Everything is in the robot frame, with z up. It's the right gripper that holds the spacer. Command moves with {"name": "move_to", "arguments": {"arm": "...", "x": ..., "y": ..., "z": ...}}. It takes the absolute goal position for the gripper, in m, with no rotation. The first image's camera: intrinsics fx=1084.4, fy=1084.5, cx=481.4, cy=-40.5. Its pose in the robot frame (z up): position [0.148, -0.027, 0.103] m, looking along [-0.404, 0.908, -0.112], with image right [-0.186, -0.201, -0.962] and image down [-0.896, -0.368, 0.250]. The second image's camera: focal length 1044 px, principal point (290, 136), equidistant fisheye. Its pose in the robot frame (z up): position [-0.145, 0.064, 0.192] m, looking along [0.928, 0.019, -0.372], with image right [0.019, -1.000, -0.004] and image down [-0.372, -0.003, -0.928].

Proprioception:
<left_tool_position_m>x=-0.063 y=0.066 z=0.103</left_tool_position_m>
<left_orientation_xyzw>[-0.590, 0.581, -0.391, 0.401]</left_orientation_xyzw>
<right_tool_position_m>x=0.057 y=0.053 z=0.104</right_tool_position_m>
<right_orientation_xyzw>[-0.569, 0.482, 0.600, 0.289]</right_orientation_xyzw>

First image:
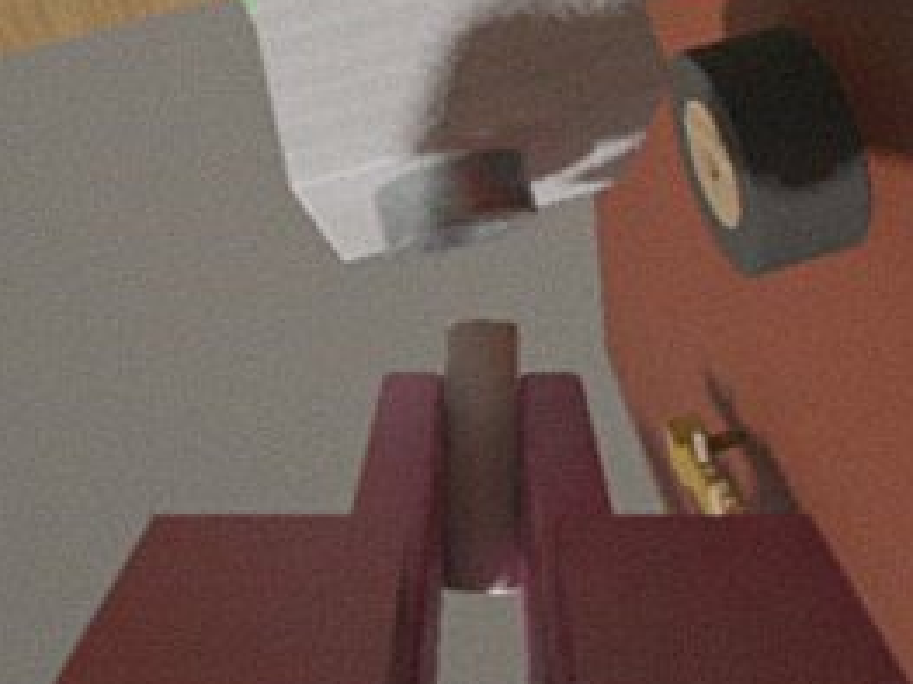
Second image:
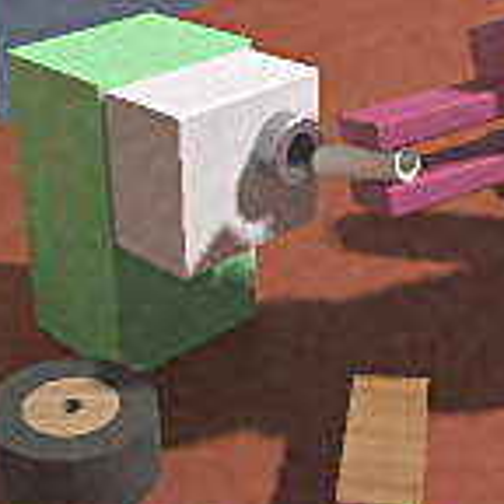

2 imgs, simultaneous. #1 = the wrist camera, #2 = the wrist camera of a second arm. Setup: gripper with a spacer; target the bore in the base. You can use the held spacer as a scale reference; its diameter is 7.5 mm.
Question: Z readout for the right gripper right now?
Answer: 0.104
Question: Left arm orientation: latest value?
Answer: [-0.590, 0.581, -0.391, 0.401]
